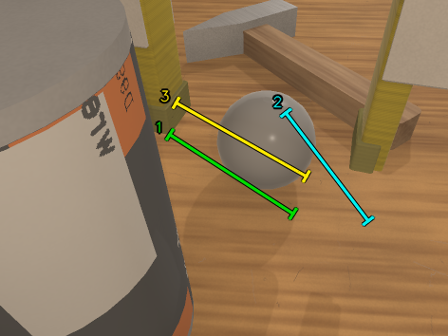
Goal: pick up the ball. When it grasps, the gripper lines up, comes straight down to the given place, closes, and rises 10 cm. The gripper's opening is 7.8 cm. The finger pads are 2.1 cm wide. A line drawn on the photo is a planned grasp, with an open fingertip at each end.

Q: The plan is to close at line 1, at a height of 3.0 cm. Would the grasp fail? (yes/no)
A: yes
